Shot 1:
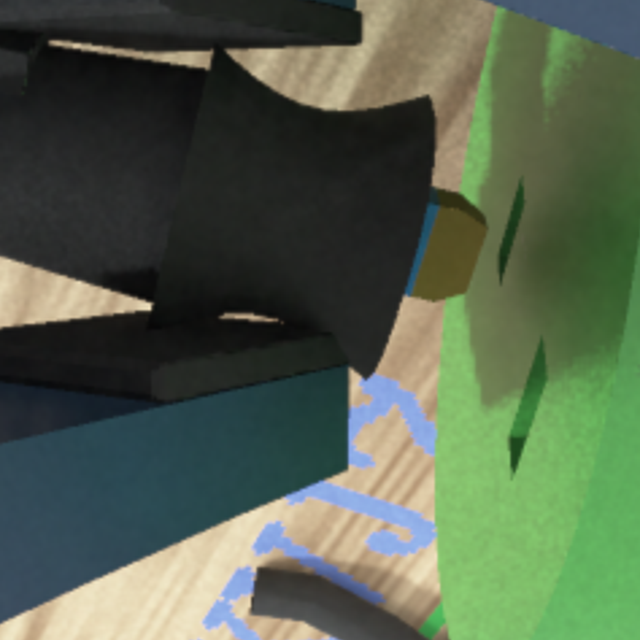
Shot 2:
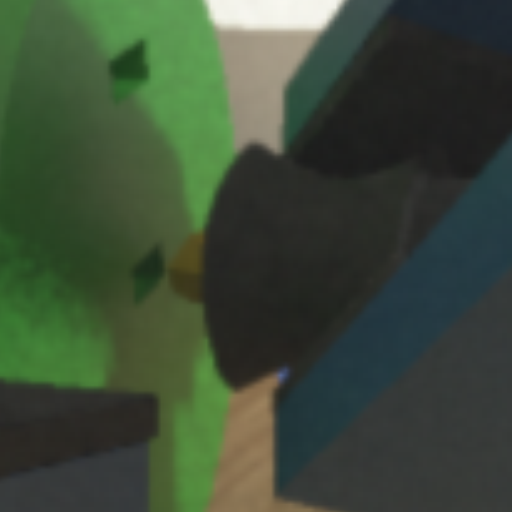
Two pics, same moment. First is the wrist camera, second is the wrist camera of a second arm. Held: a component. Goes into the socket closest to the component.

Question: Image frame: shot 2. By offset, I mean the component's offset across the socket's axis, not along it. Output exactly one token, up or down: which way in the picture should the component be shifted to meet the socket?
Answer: down
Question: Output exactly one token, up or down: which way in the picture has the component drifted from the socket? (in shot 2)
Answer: up
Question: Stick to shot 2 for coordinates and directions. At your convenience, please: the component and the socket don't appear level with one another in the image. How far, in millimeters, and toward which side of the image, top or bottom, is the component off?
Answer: Toward the top, 1 mm
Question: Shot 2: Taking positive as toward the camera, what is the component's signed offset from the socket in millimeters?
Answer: -2 mm
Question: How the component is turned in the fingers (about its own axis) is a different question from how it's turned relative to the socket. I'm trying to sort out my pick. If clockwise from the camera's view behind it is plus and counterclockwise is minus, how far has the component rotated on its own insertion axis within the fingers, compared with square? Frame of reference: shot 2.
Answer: 24°
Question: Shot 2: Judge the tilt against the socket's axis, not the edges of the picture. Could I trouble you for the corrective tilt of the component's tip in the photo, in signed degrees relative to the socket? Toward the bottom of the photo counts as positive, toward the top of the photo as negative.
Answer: +2°
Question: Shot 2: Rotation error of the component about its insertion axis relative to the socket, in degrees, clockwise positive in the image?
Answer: -13
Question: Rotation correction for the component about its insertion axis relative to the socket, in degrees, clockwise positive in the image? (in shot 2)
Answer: +13
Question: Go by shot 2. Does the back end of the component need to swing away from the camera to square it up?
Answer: Yes
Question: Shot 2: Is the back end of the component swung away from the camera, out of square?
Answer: No
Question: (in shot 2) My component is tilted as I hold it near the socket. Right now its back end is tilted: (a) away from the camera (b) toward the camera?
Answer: b
